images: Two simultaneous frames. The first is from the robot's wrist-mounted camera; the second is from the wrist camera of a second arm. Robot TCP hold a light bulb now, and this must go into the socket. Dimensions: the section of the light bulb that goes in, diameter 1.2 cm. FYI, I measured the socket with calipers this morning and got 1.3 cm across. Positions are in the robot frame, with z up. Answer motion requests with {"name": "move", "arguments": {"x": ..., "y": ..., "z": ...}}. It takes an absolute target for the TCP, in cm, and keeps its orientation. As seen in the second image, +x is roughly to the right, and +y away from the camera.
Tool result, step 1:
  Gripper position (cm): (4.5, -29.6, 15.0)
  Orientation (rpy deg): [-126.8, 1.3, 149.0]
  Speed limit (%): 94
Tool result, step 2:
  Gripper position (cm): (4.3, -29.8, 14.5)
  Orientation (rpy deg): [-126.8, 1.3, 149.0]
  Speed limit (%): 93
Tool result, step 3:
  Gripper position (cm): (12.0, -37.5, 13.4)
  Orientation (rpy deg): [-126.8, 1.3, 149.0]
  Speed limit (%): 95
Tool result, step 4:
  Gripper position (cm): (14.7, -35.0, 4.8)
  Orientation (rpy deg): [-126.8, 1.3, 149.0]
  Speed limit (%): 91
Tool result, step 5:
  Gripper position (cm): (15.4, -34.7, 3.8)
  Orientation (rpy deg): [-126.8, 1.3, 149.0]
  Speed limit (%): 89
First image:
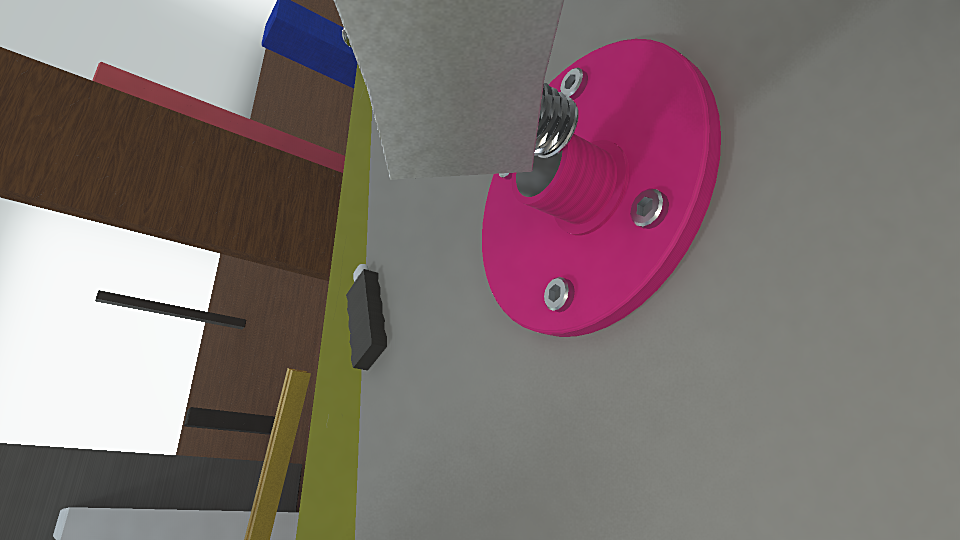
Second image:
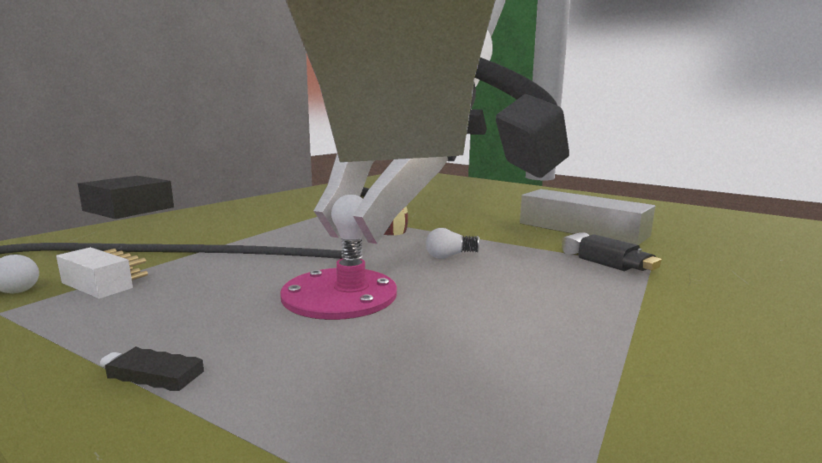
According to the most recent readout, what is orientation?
[-126.8, 1.3, 149.0]
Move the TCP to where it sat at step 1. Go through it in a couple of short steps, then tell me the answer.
Now at (15.4, -34.7, 3.8)
Move by (-10.9, 5.1, 11.2)
x: 15.4 - 10.9 = 4.5
y: -34.7 + 5.1 = -29.6
z: 3.8 + 11.2 = 15.0
Answer: {"name": "move", "arguments": {"x": 4.5, "y": -29.6, "z": 15.0}}
